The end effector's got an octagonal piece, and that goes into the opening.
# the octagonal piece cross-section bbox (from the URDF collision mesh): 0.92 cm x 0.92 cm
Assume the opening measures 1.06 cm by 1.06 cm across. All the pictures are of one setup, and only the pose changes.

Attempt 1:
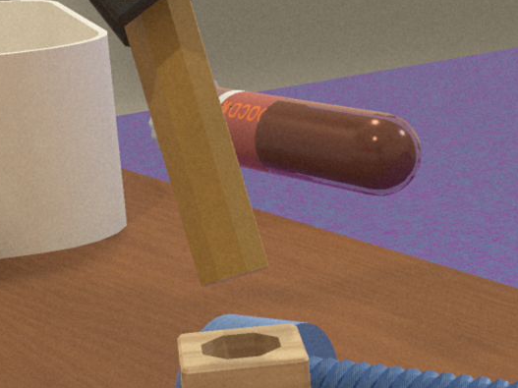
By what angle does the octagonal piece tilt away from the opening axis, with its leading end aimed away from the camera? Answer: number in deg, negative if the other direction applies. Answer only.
-17

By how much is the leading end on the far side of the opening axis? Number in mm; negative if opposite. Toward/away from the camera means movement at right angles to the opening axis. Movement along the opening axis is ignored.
-1.7

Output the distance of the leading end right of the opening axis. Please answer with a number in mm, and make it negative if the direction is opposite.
0.1
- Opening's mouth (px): [240, 345]

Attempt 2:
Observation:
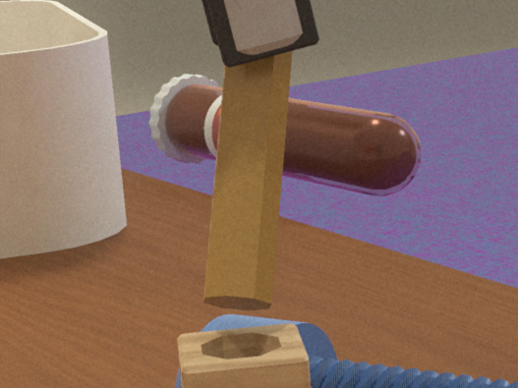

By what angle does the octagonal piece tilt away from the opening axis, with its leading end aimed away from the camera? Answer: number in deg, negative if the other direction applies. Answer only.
-28

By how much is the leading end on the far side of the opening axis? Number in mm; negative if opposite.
5.2
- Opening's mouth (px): [240, 345]

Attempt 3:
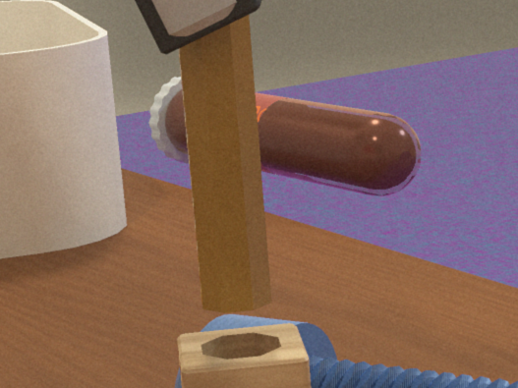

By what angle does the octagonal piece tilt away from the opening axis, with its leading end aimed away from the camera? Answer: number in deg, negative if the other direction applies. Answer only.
0

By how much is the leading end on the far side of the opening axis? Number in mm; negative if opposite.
0.7

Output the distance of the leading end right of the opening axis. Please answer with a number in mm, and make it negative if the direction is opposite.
-0.1
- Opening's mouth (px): [240, 345]

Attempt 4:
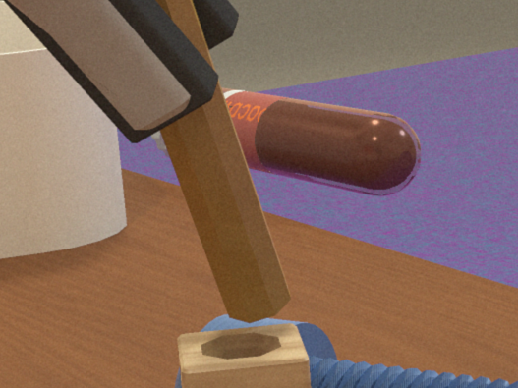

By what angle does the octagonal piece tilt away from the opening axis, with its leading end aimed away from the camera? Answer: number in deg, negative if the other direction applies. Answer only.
21

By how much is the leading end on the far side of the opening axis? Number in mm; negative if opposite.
13.5

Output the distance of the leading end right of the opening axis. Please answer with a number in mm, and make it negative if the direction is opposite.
2.9
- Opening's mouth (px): [240, 345]

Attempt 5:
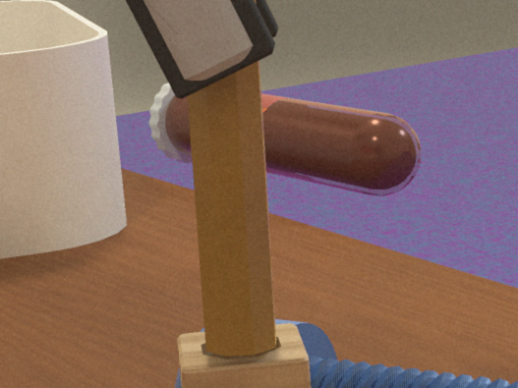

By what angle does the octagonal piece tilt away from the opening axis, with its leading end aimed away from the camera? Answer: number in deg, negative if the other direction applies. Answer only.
-1

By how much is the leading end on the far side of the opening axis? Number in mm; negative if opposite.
-3.0

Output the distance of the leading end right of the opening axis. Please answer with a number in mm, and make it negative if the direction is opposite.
0.1
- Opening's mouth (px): [240, 345]

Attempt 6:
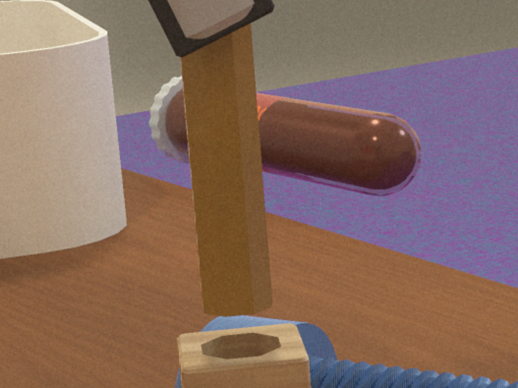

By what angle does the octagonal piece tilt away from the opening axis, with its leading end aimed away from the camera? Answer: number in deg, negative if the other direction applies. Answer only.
0

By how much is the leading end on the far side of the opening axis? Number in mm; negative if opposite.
0.0

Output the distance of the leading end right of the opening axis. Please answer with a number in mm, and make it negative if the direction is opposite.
0.0
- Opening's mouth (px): [240, 345]

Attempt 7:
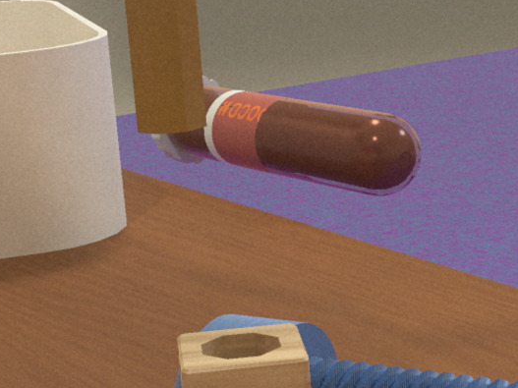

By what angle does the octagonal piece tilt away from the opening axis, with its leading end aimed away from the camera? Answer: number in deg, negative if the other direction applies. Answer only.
0

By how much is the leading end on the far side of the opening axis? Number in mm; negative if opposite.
6.7

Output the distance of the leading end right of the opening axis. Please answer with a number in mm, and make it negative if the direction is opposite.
-6.6
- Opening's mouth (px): [240, 345]
